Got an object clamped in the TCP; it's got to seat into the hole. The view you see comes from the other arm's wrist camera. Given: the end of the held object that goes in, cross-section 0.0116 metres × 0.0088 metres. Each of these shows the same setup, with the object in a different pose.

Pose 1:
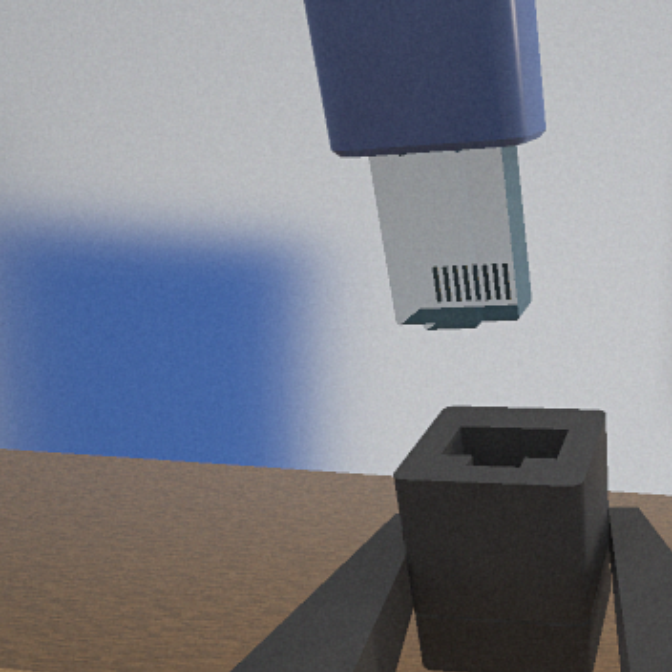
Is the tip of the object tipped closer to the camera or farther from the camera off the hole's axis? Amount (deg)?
3° closer
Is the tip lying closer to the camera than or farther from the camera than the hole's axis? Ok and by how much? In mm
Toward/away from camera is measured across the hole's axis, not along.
1.9 mm closer
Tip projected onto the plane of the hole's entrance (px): (480,452)
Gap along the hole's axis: 14.5 mm

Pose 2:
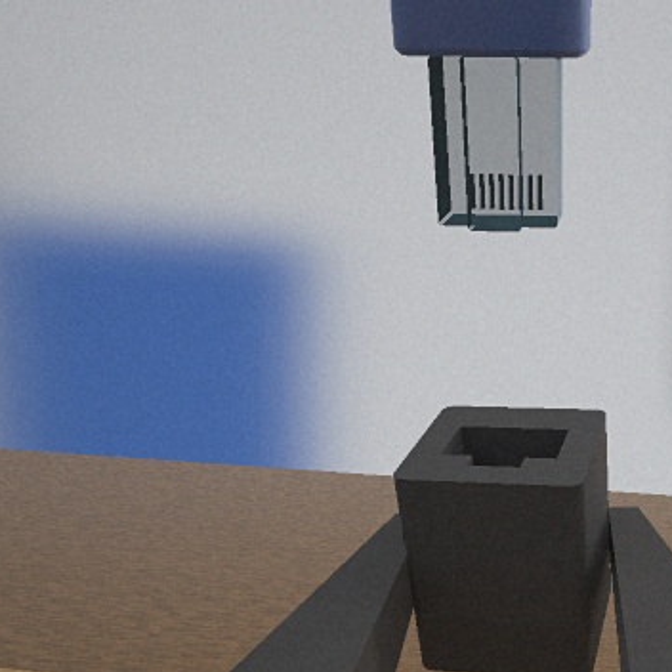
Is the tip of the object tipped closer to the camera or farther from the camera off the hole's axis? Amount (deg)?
1° farther
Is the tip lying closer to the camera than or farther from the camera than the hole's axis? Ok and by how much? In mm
6.3 mm farther
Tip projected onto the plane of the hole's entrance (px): (517,416)
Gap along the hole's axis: 21.5 mm
